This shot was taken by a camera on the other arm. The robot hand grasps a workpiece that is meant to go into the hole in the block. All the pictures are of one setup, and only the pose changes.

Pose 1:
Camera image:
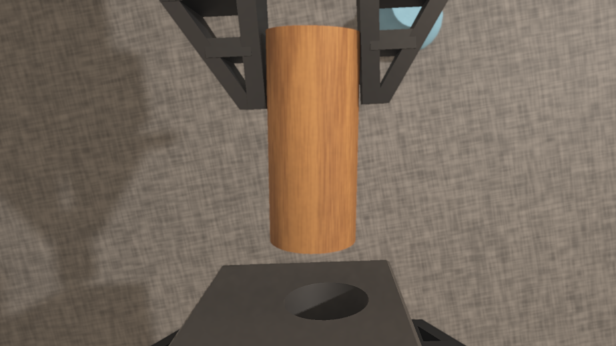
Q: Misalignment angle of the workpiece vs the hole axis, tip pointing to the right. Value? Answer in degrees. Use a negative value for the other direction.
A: -2
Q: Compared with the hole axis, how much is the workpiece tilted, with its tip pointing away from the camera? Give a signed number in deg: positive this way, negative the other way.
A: +2

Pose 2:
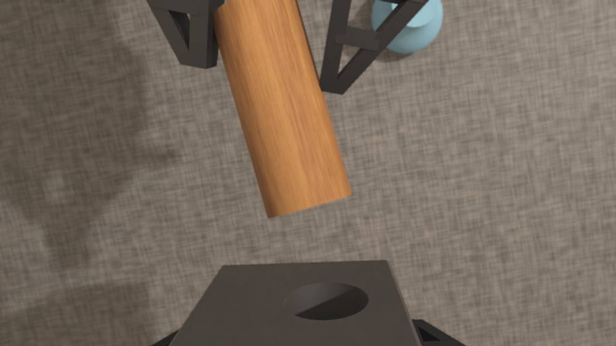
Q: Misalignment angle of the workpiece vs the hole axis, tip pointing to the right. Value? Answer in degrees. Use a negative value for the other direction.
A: +14
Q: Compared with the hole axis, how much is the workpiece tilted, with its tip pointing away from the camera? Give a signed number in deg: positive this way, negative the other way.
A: -12

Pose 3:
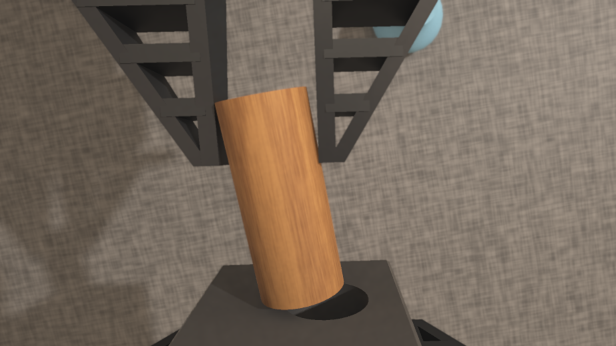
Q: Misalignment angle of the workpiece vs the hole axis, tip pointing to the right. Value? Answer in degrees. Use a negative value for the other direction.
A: +9
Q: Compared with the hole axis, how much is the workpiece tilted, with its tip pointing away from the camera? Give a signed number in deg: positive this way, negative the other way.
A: 0

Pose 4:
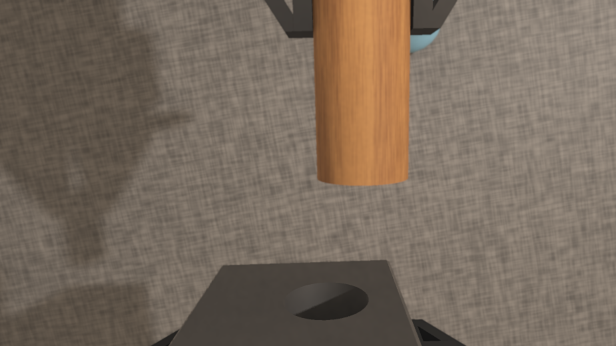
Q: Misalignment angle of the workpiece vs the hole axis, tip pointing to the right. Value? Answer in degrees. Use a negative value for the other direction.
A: -1
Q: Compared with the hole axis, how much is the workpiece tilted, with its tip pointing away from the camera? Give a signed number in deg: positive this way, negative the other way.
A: 0

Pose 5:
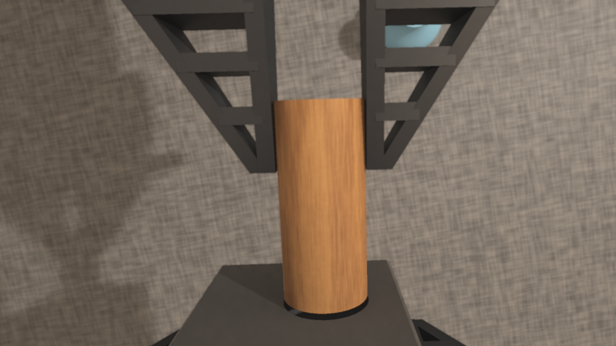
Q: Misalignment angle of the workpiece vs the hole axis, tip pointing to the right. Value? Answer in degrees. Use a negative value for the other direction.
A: 0
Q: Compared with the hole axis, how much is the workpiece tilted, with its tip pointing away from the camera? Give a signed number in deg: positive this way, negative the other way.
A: 0

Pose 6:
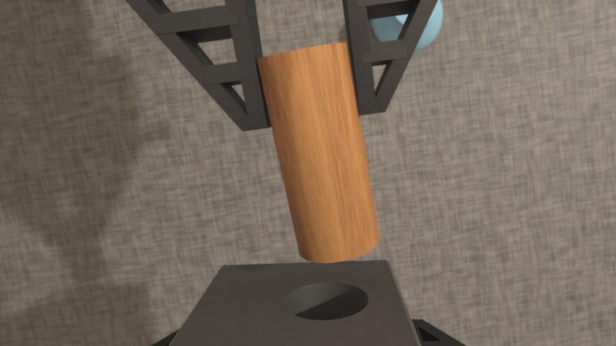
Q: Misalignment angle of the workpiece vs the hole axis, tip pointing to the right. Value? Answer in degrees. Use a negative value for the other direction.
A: +9
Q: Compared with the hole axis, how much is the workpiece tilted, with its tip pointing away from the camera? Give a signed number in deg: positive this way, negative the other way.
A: +5

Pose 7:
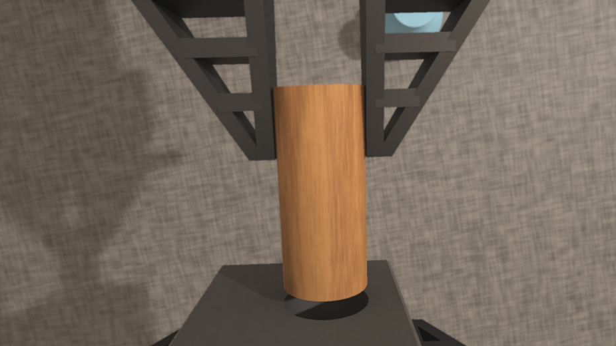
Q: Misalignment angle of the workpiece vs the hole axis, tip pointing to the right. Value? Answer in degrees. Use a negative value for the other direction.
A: 0
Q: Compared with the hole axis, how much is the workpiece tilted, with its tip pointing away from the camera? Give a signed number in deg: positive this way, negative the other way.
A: 0

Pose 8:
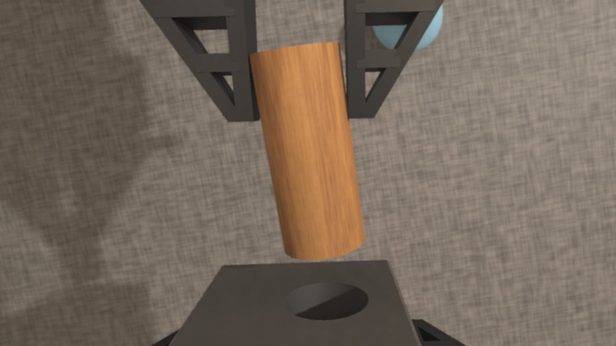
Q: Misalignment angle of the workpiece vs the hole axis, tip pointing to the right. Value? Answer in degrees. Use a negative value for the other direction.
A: +6
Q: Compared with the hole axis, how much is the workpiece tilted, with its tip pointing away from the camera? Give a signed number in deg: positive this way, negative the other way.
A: +3
